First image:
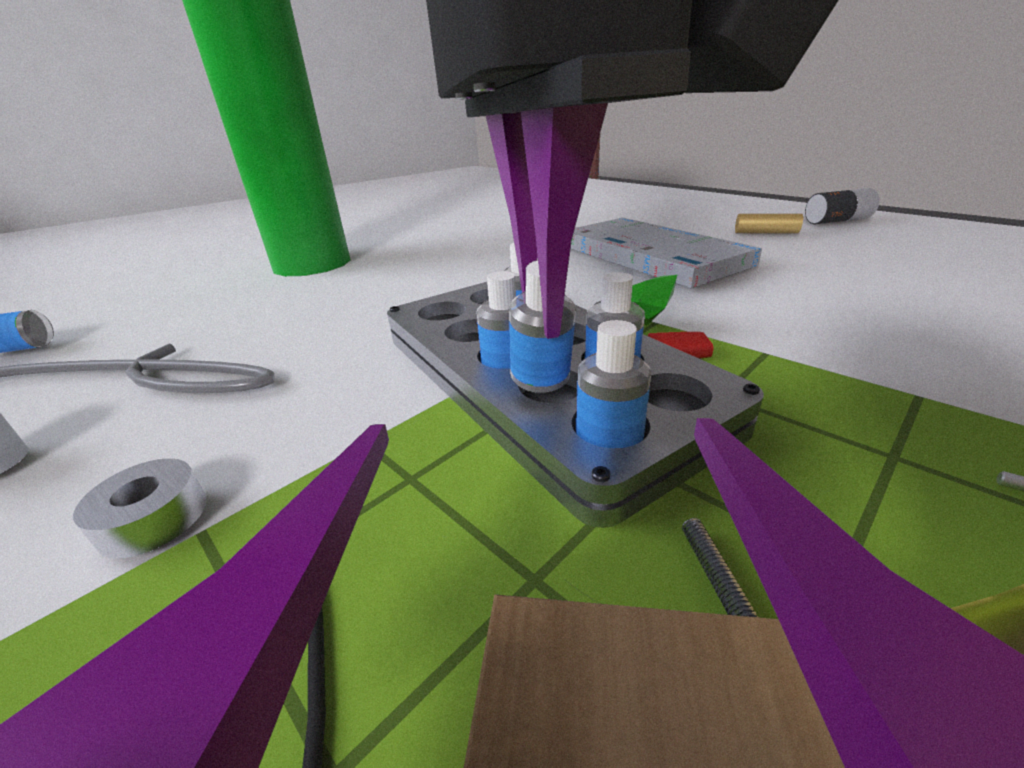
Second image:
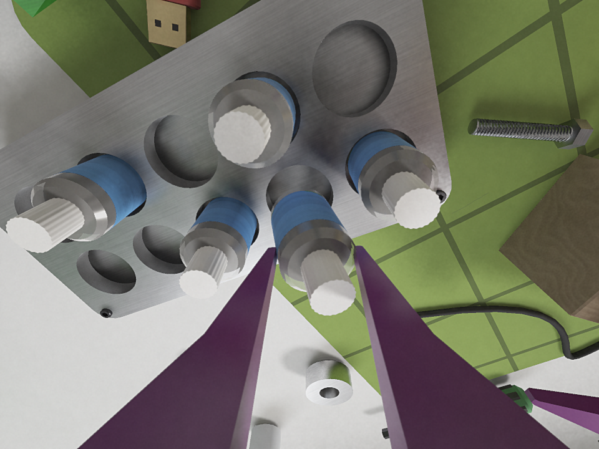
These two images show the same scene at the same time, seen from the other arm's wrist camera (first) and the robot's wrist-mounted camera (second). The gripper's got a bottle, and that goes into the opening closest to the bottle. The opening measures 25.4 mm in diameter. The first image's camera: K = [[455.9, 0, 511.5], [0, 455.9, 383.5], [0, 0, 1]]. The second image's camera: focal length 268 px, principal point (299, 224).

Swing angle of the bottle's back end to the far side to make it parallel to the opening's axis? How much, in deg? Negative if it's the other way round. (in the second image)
1
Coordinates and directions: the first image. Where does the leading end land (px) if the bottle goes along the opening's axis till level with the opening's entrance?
(540, 385)
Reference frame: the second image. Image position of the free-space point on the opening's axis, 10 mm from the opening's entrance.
(299, 209)
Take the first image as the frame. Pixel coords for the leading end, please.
(540, 376)
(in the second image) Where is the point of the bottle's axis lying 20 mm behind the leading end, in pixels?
(311, 242)
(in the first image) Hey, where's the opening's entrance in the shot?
(551, 384)
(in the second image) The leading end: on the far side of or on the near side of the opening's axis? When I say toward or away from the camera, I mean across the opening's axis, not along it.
far side
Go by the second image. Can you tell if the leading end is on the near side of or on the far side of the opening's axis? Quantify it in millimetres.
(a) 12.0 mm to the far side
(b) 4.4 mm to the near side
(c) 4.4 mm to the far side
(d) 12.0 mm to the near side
c
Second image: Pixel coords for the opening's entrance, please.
(299, 198)
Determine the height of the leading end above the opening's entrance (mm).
4.1
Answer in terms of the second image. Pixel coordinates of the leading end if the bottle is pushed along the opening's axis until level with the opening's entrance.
(299, 208)
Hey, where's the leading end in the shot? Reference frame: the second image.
(299, 213)
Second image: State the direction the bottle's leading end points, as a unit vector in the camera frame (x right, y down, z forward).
[-0.17, -0.48, 0.86]
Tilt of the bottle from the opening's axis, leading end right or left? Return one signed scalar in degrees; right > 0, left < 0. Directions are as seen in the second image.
-11
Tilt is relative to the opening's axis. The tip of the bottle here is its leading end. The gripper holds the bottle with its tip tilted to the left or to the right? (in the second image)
The tip is tilted to the left.
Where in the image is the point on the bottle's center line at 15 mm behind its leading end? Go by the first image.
(541, 344)
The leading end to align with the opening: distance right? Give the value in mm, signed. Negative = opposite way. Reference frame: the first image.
4.3
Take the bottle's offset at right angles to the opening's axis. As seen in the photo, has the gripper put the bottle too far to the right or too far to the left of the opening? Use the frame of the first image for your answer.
It has put it too far to the left.
